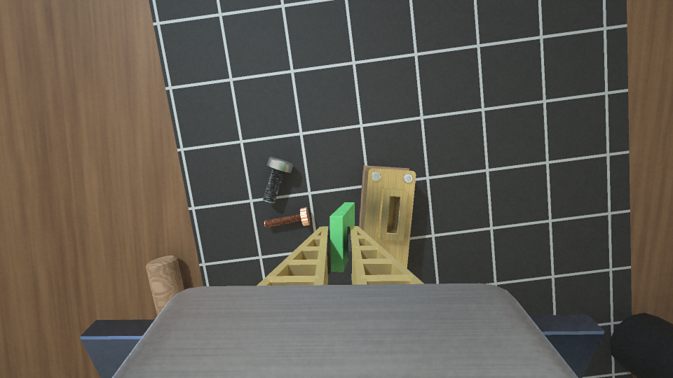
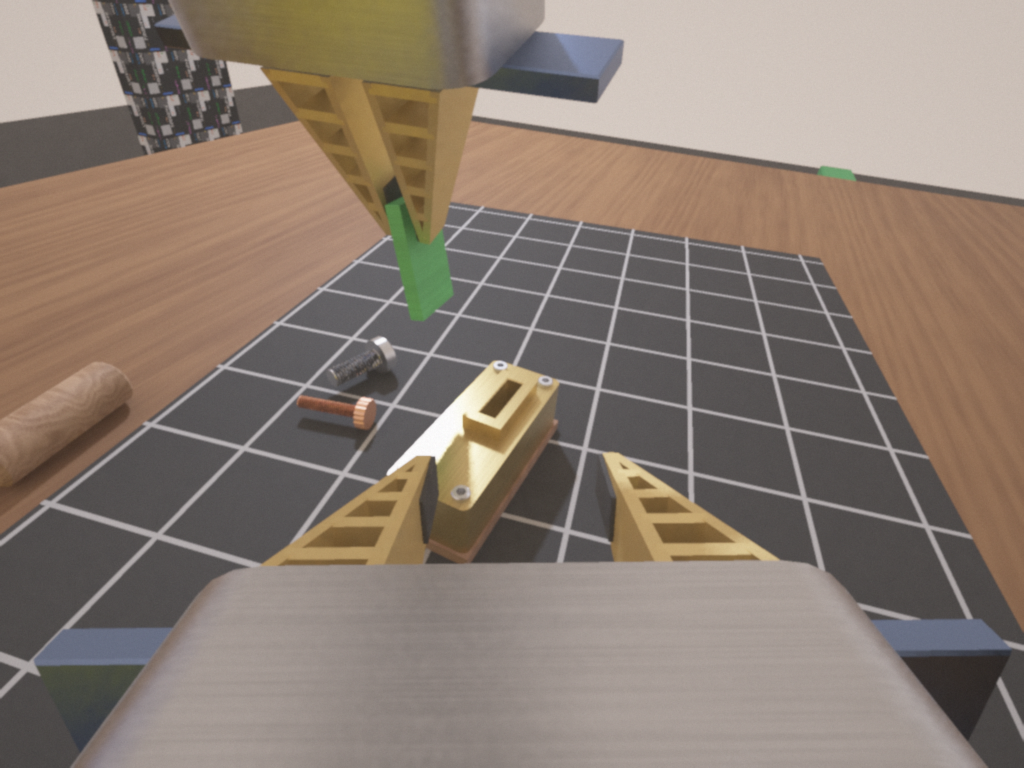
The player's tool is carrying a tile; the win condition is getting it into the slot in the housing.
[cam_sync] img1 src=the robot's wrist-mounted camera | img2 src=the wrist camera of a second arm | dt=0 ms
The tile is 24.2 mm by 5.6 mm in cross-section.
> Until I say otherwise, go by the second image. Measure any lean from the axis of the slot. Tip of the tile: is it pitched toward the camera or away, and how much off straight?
Toward, 5°
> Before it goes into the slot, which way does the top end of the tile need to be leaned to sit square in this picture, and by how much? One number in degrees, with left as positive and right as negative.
-9°
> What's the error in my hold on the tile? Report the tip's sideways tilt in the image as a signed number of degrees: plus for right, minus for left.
9°
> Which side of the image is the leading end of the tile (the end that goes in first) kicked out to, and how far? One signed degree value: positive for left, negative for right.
-9°
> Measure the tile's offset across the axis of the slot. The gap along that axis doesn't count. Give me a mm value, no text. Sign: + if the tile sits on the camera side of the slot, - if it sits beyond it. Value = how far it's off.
-16
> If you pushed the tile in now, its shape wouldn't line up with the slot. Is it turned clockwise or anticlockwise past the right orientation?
It's turned anticlockwise past it.
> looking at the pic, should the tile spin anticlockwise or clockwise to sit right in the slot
clockwise
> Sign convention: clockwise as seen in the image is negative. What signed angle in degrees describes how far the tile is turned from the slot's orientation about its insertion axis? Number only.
4
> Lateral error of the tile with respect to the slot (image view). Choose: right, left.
Left
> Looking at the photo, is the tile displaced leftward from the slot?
Yes
